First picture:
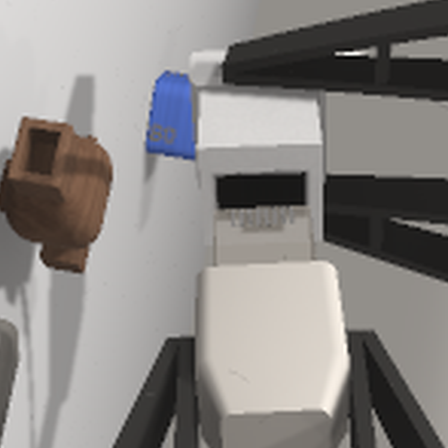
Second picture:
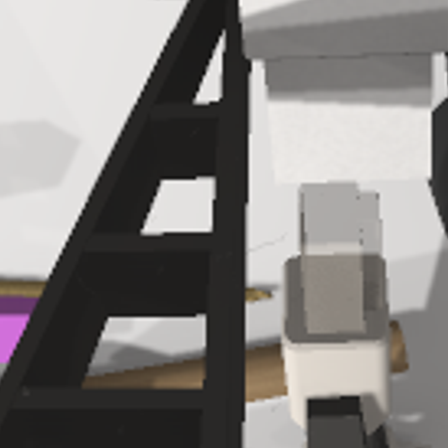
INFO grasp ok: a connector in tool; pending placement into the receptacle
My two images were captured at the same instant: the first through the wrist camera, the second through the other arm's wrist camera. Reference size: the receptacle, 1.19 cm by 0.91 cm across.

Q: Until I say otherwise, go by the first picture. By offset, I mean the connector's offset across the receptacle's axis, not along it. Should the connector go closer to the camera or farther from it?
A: Farther

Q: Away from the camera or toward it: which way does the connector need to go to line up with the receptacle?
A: away
